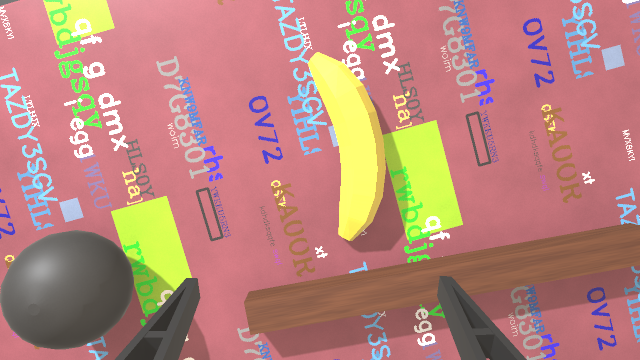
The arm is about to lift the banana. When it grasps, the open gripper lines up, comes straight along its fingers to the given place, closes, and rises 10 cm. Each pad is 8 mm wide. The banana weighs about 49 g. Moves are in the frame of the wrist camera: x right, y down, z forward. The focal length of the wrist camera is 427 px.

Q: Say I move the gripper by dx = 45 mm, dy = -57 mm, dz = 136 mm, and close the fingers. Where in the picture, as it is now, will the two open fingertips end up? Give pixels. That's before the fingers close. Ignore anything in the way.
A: (326, 148) and (449, 147)

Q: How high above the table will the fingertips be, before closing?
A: 8 mm

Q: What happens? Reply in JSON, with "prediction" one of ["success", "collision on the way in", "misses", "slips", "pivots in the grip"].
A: {"prediction": "success"}

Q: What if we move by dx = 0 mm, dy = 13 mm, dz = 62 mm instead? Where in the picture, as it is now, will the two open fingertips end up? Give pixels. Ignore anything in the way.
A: (235, 282) and (402, 281)

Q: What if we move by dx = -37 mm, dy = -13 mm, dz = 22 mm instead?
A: (120, 240) and (328, 238)

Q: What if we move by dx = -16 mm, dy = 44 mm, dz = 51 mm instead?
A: (195, 356) and (372, 354)

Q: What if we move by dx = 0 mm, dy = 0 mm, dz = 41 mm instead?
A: (225, 264) and (412, 262)

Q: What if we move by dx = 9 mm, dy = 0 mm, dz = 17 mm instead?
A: (236, 276) and (449, 274)
